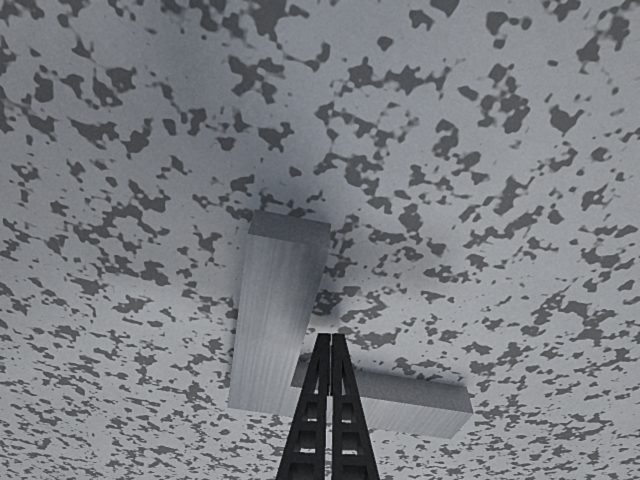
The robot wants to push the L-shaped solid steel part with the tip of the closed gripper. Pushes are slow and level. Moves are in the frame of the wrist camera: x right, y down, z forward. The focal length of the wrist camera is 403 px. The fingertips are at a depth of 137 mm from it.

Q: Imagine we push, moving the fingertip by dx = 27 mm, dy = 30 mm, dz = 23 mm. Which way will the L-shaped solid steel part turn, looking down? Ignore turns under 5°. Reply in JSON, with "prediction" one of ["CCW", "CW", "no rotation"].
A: {"prediction": "CW"}

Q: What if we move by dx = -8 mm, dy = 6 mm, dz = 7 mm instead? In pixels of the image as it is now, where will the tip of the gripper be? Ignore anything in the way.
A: (307, 352)
